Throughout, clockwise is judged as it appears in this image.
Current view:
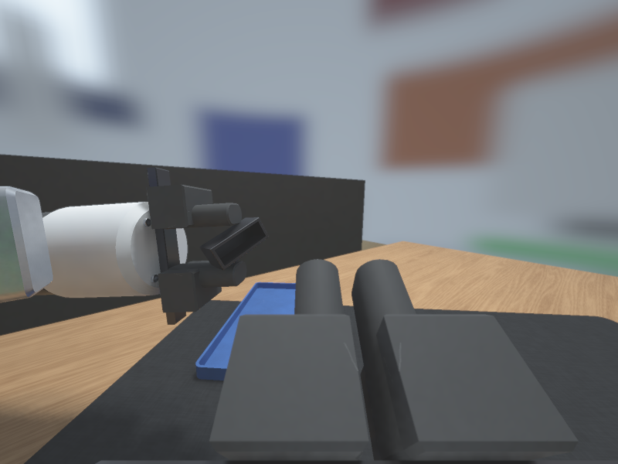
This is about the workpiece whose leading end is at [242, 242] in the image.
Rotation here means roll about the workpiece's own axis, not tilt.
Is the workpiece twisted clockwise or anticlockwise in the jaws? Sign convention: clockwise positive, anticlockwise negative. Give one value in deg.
-26
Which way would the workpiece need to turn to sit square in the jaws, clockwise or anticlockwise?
clockwise
